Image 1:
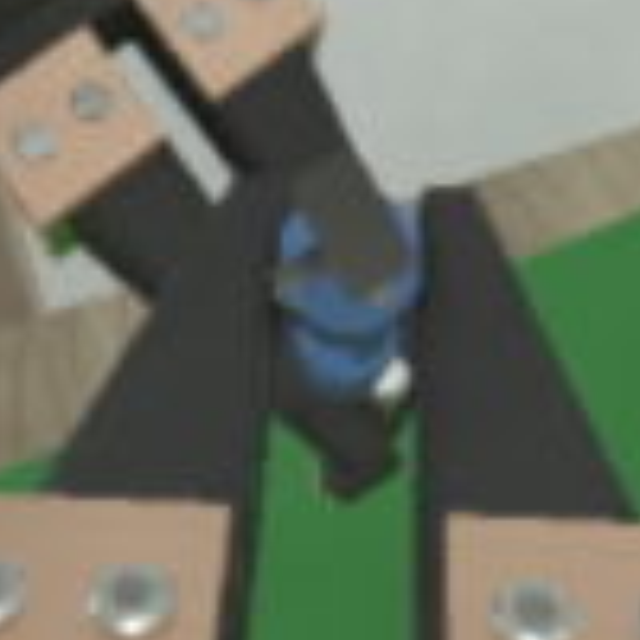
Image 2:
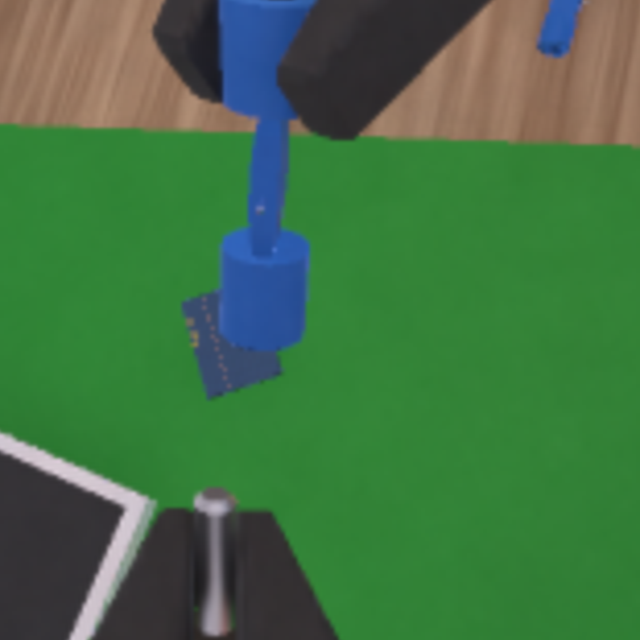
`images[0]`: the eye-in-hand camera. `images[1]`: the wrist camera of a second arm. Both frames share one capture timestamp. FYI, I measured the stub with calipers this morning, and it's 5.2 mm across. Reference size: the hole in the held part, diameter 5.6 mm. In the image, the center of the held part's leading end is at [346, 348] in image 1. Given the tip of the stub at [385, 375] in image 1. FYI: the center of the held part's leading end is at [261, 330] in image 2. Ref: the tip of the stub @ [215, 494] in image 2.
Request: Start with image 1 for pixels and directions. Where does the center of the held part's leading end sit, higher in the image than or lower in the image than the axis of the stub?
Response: lower
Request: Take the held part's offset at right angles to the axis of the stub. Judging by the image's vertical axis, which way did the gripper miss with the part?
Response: Down
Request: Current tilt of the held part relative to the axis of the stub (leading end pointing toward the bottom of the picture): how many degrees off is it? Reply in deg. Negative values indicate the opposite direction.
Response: 0
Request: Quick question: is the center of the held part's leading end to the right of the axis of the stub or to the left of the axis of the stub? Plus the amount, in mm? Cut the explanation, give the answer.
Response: left, 5.6 mm
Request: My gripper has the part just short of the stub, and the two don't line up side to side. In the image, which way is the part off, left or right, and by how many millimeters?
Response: Left, 5.6 mm
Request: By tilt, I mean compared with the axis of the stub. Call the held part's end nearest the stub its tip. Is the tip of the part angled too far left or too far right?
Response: Too far right
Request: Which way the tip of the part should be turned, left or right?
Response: It should be turned to the left.
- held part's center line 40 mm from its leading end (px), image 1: [351, 250]
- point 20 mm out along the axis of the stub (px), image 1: [400, 340]
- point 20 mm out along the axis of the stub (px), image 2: [214, 350]
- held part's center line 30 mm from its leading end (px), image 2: [274, 68]
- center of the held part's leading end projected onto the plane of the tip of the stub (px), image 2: [259, 505]
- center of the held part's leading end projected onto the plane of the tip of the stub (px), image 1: [334, 389]
